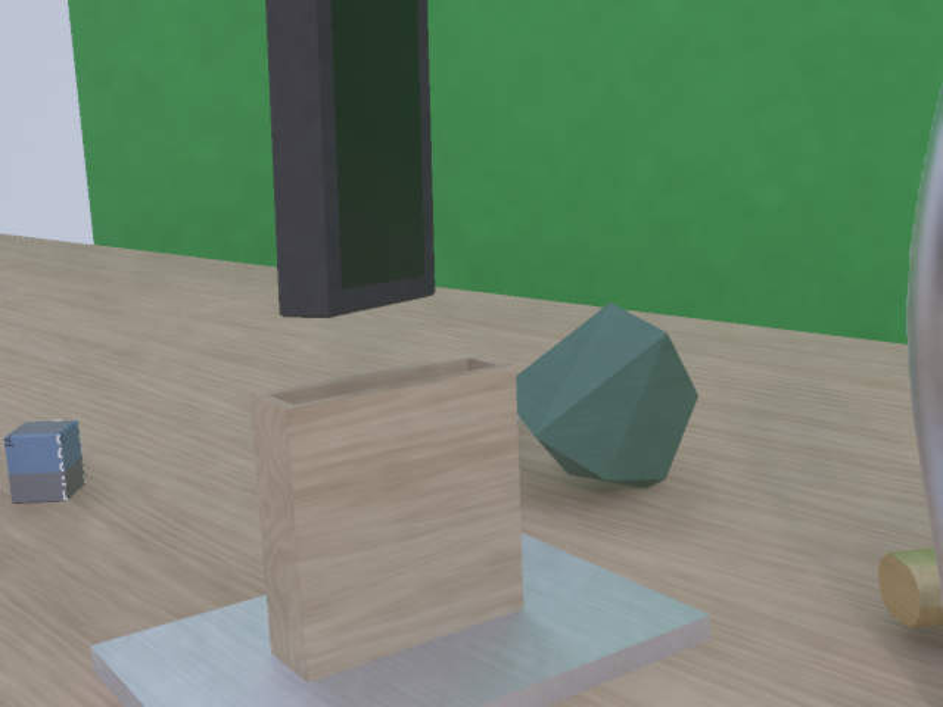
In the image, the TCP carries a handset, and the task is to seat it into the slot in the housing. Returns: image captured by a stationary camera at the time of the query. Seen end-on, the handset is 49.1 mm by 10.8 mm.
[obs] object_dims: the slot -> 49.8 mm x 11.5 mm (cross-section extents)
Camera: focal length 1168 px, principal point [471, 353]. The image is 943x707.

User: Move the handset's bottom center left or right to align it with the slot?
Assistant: Right
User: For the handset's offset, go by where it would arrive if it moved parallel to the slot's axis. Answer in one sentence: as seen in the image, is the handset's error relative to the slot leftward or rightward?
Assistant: Its error is leftward.
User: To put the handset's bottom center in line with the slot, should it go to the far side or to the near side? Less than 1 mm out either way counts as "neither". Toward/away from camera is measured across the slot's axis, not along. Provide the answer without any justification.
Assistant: Near side
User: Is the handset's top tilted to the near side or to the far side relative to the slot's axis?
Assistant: Far side
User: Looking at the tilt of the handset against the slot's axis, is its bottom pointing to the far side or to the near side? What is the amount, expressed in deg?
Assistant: 4 degrees to the near side
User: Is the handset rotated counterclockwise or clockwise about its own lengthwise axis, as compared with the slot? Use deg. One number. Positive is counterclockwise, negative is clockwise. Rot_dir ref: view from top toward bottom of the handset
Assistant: 32
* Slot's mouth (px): [387, 379]
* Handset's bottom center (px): [363, 305]
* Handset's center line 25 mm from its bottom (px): [359, 185]
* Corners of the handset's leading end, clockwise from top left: [283, 317], [393, 295], [431, 295], [327, 318]
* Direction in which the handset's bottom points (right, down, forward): [0.02, 0.99, 0.14]
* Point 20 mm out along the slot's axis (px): [381, 286]
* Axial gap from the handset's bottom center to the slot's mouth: 15.7 mm
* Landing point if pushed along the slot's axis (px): [368, 378]
